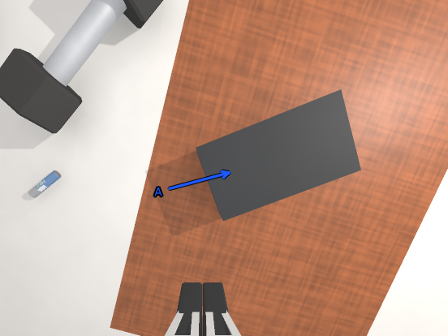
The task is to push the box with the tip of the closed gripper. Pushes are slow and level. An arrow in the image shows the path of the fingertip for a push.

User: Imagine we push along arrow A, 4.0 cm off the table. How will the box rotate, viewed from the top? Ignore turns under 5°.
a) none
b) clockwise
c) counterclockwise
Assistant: a
